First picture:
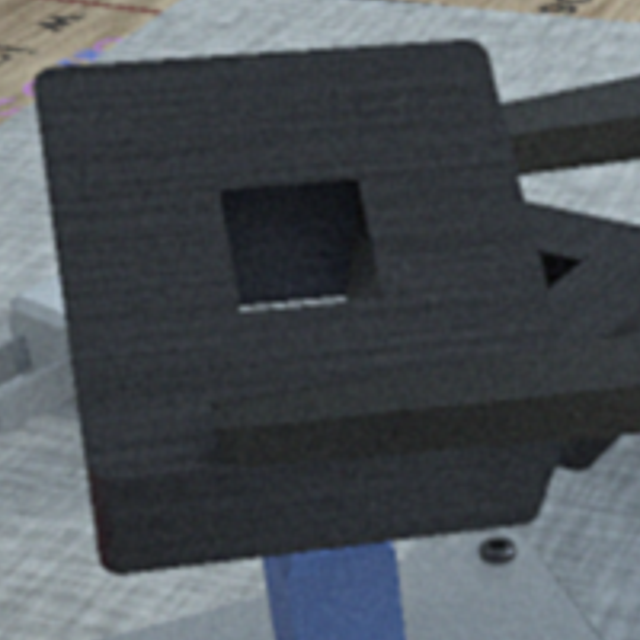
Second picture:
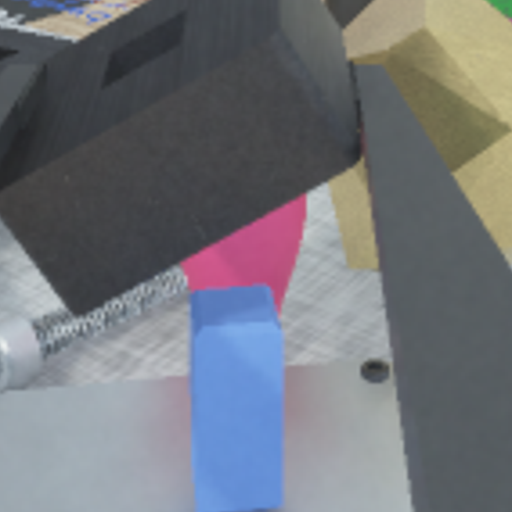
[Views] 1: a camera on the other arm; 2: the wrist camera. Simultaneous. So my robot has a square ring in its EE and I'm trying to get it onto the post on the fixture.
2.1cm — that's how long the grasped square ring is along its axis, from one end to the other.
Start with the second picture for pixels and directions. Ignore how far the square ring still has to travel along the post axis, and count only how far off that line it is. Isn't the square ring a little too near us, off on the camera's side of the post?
No

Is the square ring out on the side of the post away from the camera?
Yes

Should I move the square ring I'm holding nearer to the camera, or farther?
I should move it nearer.

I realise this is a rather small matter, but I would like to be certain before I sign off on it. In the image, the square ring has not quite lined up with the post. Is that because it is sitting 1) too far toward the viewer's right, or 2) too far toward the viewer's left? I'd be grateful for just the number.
2

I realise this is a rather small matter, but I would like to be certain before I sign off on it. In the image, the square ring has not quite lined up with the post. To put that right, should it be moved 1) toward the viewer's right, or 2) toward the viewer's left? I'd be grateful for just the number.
1

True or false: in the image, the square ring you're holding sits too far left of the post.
True

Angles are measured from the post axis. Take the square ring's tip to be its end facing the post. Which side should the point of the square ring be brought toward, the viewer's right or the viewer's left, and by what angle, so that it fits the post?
The viewer's left, 31°

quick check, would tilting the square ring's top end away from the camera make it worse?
no

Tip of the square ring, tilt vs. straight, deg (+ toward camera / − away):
-3°

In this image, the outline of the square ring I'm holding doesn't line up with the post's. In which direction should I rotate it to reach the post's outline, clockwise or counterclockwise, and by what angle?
Counterclockwise, 9°.

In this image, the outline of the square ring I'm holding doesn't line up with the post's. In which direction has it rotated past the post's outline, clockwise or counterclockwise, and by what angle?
Clockwise, 9°.

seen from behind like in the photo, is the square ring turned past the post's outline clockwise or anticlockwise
clockwise
